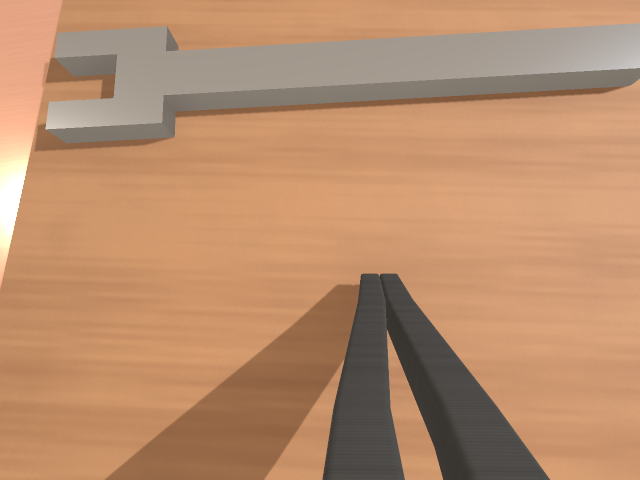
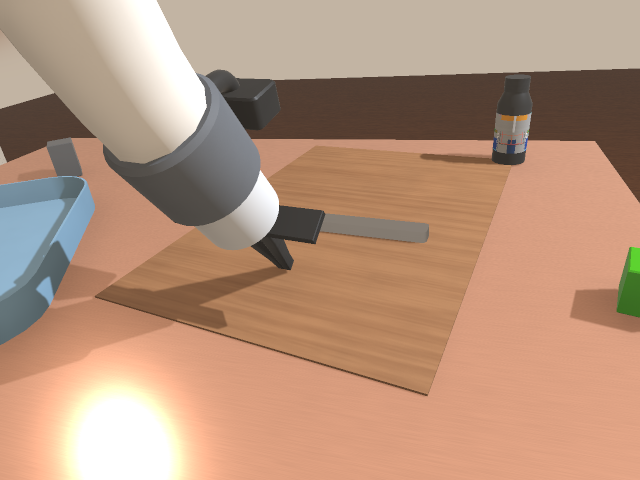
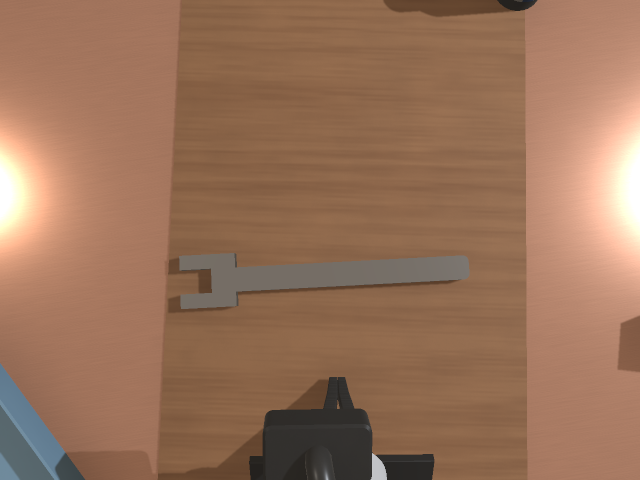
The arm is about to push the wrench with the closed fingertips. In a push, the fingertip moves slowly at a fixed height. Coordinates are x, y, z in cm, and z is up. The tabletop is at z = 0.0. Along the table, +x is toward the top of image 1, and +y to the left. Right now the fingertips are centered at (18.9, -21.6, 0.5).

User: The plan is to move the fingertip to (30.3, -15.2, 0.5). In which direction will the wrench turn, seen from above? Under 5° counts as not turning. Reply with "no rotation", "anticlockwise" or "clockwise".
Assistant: clockwise

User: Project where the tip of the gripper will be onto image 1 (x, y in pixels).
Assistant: (209, 6)

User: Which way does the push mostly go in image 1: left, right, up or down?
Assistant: up

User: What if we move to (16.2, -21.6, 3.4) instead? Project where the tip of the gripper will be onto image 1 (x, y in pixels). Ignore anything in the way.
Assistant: (396, 386)
